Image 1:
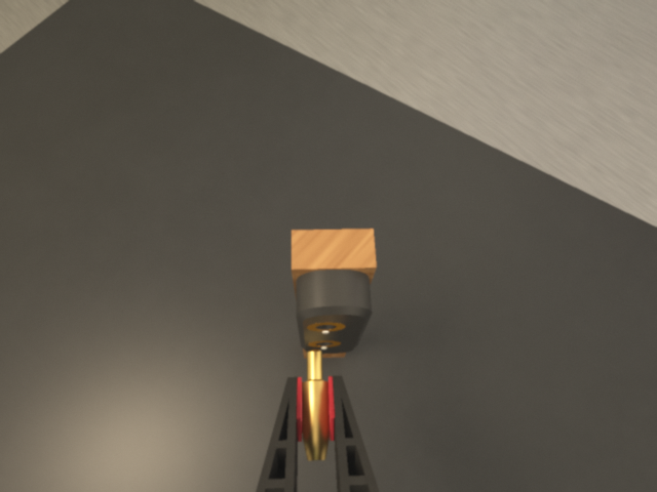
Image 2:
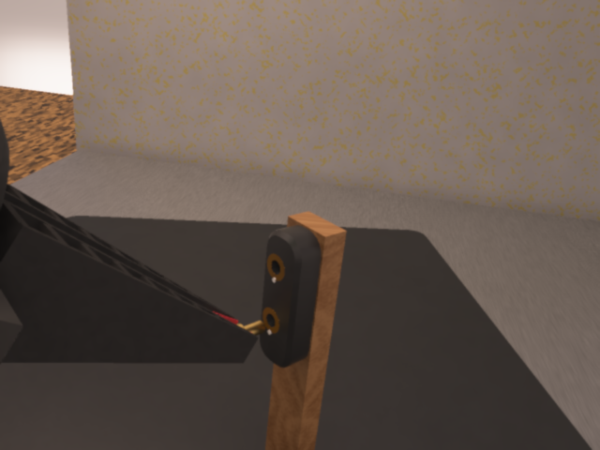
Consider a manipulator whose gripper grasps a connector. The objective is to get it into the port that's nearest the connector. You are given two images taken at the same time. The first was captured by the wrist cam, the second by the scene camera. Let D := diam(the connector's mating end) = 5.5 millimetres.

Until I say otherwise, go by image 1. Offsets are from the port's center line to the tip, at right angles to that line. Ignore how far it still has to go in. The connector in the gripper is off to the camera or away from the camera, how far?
Away from the camera, 4.5 mm.
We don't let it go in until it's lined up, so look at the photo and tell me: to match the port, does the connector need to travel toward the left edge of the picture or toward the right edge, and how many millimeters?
Toward the right edge, 3.6 mm
